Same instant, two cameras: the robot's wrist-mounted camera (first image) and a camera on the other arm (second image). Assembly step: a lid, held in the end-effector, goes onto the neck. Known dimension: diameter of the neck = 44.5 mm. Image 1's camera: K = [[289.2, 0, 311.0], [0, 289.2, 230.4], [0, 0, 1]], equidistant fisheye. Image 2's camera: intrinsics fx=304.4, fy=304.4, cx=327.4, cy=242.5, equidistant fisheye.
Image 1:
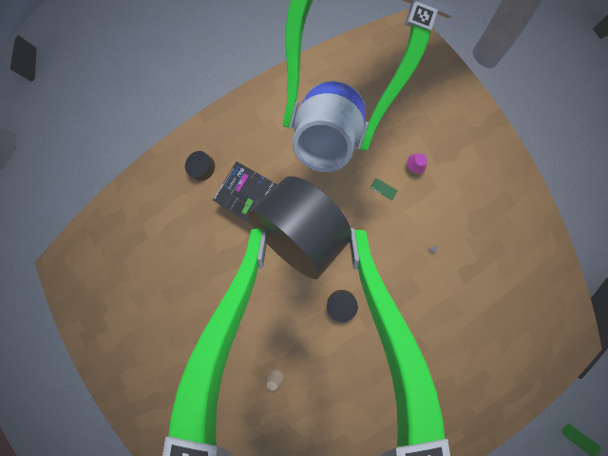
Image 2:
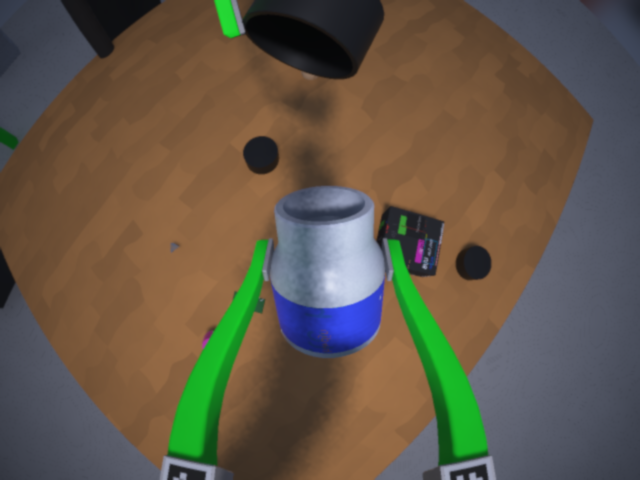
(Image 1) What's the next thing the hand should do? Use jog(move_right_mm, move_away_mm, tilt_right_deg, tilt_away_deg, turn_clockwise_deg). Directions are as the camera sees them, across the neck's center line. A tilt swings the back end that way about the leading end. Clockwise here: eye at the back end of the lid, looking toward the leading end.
jog(-6.7, 0.4, 26, -23, 0)
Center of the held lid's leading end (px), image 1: (315, 211)
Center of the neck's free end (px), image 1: (322, 147)
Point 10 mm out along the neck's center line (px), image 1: (320, 154)
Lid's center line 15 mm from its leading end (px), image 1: (297, 230)
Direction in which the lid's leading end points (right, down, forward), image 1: [0.65, -0.69, 0.32]
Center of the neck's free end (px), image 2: (323, 202)
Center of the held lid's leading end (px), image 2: (298, 48)
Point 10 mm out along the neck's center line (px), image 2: (322, 181)
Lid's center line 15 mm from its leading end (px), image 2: (314, 19)
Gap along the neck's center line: 66.5 mm
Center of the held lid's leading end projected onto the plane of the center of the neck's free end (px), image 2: (308, 203)
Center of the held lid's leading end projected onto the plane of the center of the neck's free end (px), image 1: (331, 149)

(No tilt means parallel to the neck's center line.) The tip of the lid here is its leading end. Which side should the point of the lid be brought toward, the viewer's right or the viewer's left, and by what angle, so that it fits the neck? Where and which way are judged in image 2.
The viewer's right, 28°

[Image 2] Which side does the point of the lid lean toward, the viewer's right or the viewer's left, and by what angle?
The viewer's left, 28°
